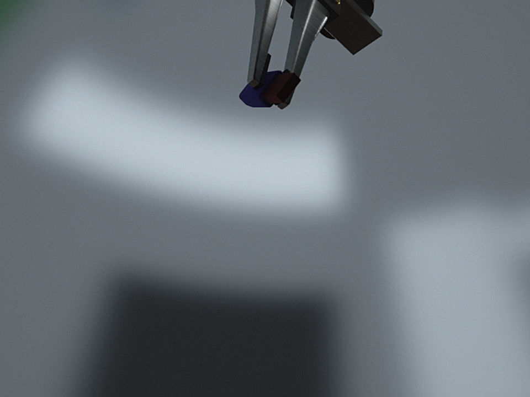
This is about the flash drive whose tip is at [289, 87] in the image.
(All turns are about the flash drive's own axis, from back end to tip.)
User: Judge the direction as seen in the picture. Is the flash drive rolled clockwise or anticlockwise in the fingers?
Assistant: Clockwise
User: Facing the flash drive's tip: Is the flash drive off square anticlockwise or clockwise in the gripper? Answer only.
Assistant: Clockwise
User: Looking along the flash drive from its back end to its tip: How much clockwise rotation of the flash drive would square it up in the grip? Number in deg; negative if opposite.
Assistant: 8.0
